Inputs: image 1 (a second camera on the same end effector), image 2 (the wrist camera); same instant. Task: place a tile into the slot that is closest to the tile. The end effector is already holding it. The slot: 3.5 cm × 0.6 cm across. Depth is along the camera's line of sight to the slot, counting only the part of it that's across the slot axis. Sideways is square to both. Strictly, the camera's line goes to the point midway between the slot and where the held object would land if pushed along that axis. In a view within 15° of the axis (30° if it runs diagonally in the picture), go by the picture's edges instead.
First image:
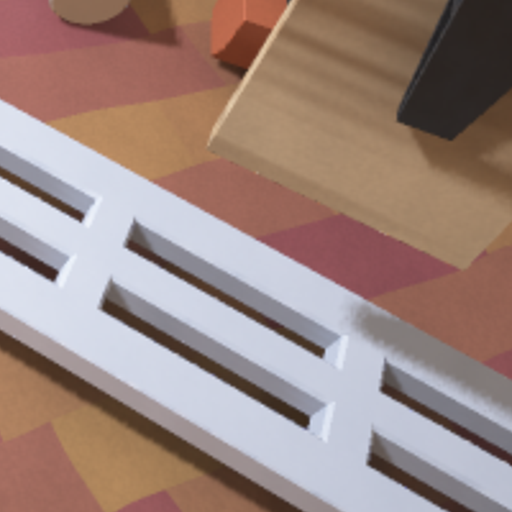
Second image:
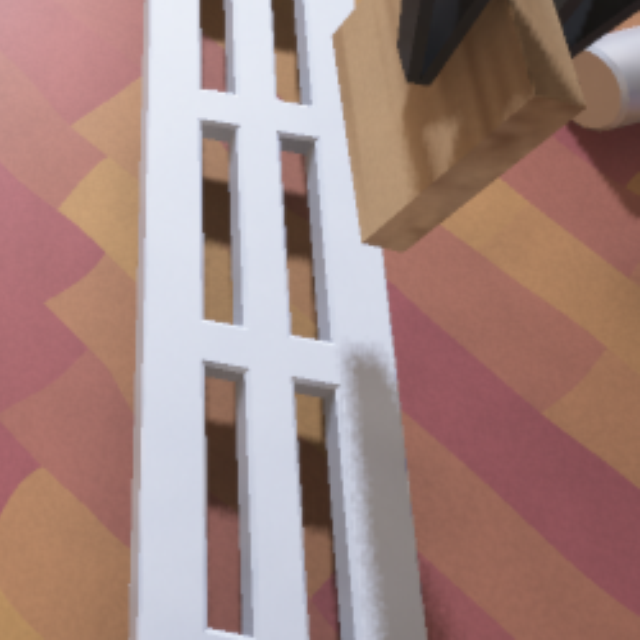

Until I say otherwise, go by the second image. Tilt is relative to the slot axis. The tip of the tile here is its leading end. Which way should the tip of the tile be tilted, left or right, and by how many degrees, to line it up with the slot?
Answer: Right, 2 degrees
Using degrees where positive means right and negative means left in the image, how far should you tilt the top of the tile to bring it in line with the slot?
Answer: -2°
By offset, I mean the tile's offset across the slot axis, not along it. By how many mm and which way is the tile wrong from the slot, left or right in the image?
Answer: 2.7 mm left
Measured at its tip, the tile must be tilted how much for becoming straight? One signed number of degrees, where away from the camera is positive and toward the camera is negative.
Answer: +7°
